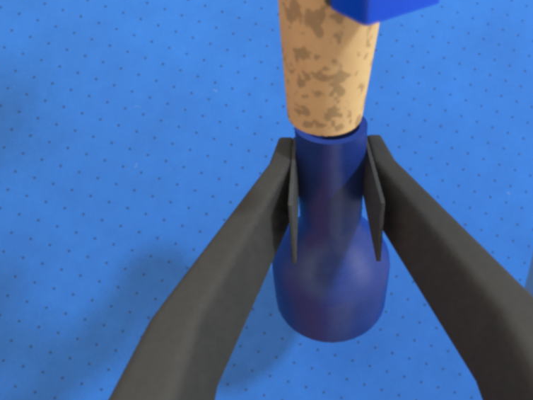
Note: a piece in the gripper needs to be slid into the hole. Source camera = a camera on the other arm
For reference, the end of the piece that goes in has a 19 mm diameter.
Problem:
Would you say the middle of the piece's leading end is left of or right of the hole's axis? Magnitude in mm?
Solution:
1.7 mm left
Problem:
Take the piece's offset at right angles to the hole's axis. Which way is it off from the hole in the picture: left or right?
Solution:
Left
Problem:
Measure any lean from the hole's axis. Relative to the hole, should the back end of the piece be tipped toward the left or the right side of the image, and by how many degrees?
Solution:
Toward the left side, 3 degrees
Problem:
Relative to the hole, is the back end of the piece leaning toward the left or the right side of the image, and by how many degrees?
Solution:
Toward the right side, 3 degrees
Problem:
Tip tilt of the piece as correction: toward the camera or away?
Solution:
As correction, the tip should be tilted 5° toward the camera.
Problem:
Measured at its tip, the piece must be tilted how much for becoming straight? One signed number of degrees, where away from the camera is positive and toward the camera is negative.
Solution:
-5°
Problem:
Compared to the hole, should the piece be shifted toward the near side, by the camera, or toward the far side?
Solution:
Toward the far side, 38.0 mm.
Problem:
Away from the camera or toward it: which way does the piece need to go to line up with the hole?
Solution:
away
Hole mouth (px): (330, 123)
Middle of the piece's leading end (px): (324, 113)
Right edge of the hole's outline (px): (359, 123)
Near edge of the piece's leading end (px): (324, 136)
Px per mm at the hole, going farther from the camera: 1.5
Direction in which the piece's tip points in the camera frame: [-0.02, 0.73, 0.69]
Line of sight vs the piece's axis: 56 degrees
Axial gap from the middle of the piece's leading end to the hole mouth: 25.6 mm
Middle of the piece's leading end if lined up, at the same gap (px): (331, 49)
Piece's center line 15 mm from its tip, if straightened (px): (324, 48)
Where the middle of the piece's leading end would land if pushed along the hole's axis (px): (325, 198)
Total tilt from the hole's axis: 6 degrees
